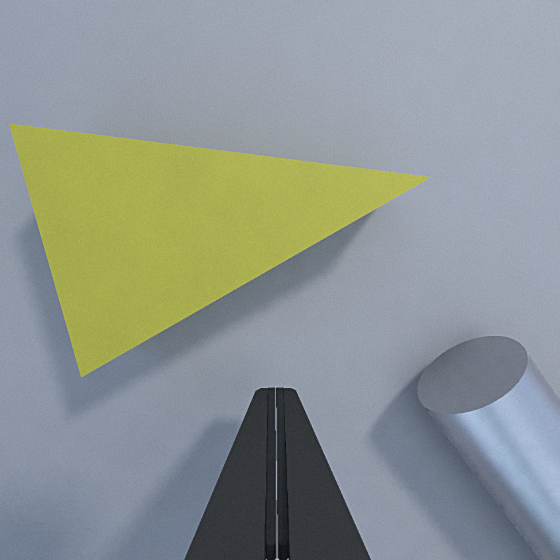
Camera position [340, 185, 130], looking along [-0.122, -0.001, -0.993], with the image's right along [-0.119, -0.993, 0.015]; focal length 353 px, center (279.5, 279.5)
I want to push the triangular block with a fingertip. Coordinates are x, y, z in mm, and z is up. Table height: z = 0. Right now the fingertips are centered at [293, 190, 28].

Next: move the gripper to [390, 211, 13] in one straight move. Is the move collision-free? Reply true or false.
false
